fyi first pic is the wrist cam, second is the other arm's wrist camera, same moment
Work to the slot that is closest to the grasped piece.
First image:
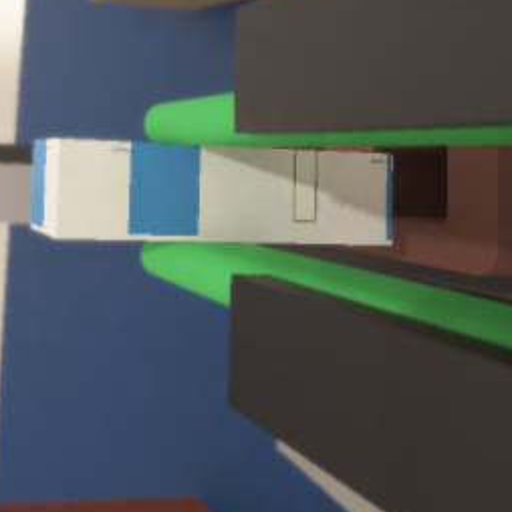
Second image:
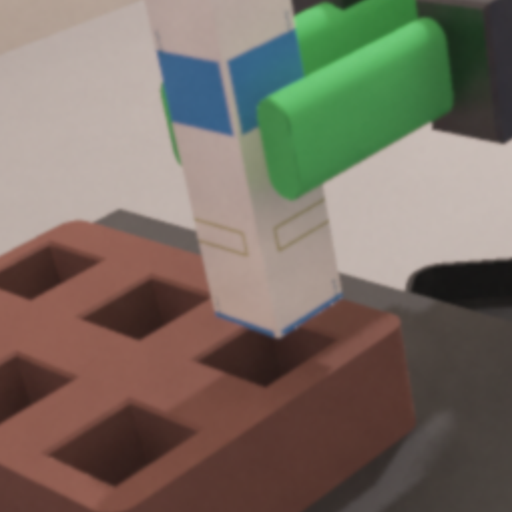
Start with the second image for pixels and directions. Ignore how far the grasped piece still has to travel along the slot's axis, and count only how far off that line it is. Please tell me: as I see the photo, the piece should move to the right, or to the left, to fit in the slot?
To the left
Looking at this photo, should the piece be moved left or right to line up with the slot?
It should be moved left.
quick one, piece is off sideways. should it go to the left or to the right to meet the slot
to the left
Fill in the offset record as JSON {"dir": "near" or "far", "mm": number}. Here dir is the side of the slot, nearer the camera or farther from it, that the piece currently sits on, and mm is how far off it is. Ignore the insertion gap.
{"dir": "near", "mm": 4.4}
